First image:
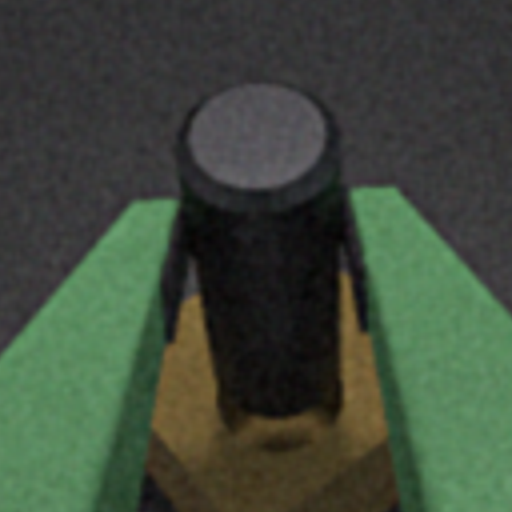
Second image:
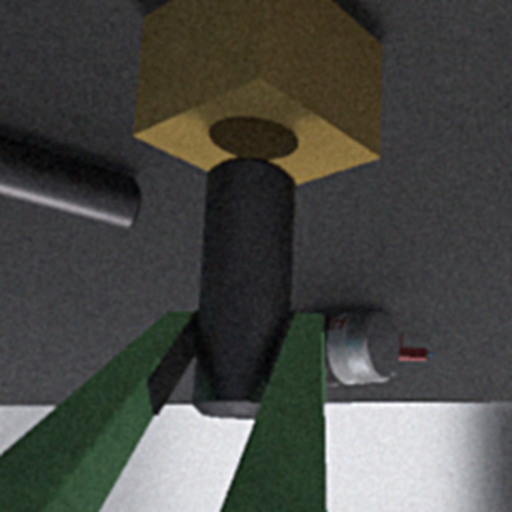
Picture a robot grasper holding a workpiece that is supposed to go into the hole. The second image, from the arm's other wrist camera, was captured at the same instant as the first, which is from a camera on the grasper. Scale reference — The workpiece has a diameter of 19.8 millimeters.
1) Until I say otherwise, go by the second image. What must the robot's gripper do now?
It's lined up and straight, so guide it straight in.
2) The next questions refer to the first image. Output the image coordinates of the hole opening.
(279, 392)
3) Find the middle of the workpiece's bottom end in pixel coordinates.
(277, 366)
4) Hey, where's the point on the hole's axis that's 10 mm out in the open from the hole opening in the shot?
(277, 360)
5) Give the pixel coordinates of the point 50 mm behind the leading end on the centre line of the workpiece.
(260, 162)
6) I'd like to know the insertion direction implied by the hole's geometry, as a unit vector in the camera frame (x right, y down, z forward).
[0.02, 0.58, 0.81]
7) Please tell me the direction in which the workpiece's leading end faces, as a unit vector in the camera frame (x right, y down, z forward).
[0.02, 0.58, 0.81]
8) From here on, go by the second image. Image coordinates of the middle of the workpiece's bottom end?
(252, 172)
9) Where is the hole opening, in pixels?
(254, 139)
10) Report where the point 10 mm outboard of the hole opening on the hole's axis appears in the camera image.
(252, 180)
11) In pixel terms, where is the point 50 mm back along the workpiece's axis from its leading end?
(240, 391)
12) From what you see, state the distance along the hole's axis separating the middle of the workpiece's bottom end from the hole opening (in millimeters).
8.2 mm
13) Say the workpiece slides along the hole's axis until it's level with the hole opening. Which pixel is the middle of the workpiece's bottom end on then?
(254, 139)
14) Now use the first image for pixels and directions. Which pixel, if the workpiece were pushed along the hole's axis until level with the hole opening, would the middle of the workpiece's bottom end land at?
(279, 392)
